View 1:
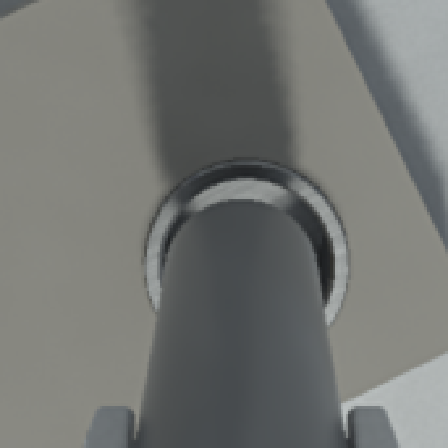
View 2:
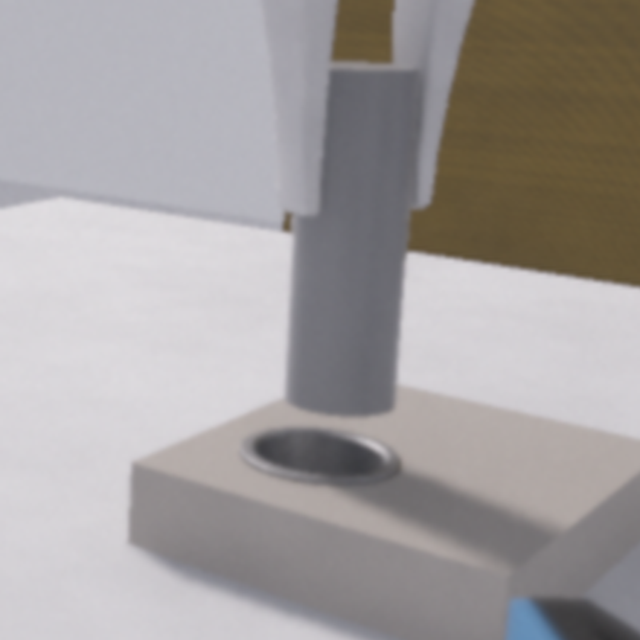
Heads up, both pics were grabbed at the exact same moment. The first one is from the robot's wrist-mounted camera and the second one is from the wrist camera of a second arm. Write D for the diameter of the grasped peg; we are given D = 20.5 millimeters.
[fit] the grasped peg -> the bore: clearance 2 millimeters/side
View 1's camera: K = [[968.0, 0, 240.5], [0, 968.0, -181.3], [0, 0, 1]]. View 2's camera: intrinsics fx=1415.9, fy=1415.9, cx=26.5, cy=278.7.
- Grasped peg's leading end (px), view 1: [241, 275]
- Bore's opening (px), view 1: [246, 266]
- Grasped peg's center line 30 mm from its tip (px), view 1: [241, 413]
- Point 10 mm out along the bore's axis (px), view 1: [247, 298]
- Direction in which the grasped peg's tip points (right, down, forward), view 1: [0.00, 0.00, 1.00]
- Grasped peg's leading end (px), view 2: [339, 400]
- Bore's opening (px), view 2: [319, 451]
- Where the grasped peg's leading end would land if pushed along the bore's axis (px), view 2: [334, 457]
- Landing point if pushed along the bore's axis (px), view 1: [241, 240]
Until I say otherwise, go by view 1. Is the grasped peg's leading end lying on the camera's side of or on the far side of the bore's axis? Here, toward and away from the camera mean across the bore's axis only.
Camera's side
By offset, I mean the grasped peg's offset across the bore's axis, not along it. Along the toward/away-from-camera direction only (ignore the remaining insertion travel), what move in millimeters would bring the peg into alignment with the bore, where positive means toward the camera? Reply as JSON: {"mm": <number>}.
{"mm": -3.6}
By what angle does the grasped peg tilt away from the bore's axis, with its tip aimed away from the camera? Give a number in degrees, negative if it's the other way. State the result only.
-1
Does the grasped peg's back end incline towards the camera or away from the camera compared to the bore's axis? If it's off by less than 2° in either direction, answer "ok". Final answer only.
ok
